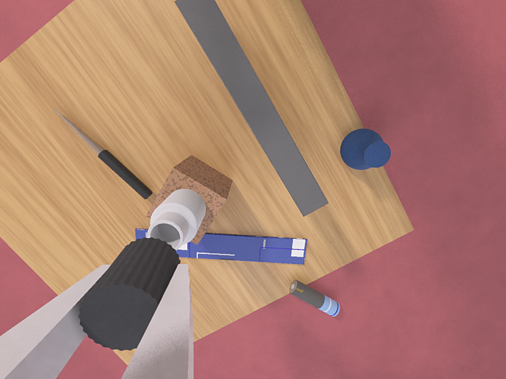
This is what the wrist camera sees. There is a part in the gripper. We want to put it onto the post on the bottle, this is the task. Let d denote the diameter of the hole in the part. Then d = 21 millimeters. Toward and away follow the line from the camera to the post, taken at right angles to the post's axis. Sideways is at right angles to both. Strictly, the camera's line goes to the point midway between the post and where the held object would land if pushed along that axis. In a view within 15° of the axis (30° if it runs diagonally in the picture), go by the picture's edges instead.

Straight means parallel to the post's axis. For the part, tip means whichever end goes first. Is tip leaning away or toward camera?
away
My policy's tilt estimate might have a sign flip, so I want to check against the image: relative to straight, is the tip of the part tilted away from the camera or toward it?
The tip is tilted away from the camera.
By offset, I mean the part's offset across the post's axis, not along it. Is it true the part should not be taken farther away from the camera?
Yes
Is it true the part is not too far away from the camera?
No
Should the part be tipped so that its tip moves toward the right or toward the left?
Its tip should move toward the right.
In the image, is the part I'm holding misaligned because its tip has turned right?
No
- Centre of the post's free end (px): (165, 237)
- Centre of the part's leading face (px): (150, 264)
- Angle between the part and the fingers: 5°
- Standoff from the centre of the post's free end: 21.9 mm
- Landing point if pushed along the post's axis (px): (166, 240)
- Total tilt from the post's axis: 5°
